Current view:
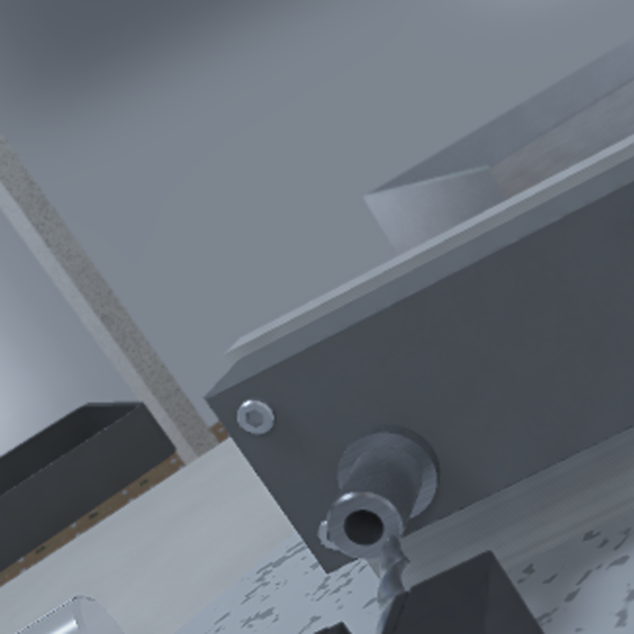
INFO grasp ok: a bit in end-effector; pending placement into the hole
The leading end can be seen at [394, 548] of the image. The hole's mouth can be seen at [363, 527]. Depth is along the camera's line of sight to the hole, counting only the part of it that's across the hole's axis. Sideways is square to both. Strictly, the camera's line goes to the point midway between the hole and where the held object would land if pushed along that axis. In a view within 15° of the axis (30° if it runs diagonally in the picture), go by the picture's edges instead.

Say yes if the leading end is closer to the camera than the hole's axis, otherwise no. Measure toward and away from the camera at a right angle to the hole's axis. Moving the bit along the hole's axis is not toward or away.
no
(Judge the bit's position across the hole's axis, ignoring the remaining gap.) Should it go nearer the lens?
Yes
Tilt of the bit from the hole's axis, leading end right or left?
left
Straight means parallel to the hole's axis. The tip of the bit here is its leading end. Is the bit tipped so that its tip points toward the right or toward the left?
Its tip points toward the left.
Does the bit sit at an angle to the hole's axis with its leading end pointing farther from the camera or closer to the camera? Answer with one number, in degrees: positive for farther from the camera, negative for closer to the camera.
9
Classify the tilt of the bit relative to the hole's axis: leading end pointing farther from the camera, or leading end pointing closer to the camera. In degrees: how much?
9° farther
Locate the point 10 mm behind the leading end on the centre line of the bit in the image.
[394, 582]
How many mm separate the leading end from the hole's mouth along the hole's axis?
0.4 mm
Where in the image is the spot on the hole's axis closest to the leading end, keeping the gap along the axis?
[363, 529]
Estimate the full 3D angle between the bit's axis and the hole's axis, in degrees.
12
